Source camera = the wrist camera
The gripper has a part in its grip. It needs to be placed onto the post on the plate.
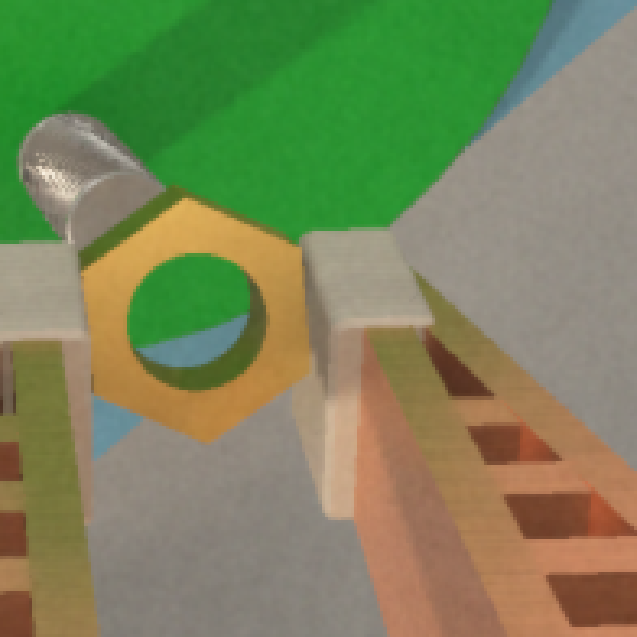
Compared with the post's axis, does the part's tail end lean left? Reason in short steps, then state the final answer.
Leading end at (183, 302)
10 mm back along its center line: (199, 326)
If it were straight, that would be at (218, 344)
The difference has a component of 19.1 px left
At about 13.44 px/mm, that's 19.1 / 13.44 = 1.4 mm
Its tail end leans asin(1.4 / 10) = 8° that way, so its leading end points right
=> yes
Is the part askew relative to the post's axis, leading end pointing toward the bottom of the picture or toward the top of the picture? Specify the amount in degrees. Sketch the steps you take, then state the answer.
Leading end at (183, 302)
10 mm back along its center line: (199, 326)
If it were straight, that would be at (218, 344)
The difference has a component of 18.1 px toward the top of the picture
At about 13.06 px/mm, that's 18.1 / 13.06 = 1.4 mm
Its tail end leans asin(1.4 / 10) = 8° that way, so its leading end points toward the bottom of the picture
=> 8° down
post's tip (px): (122, 226)
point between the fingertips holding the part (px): (186, 329)
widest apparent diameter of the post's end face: 112 px
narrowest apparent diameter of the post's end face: 104 px
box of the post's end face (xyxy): [67, 172, 177, 279]
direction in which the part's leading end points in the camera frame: [0.02, -0.16, 0.99]
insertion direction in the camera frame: [-0.12, -0.30, 0.95]
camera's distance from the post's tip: 18.2 cm
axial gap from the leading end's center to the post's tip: 19.4 mm
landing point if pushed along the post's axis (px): (125, 233)
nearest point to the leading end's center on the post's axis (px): (179, 294)
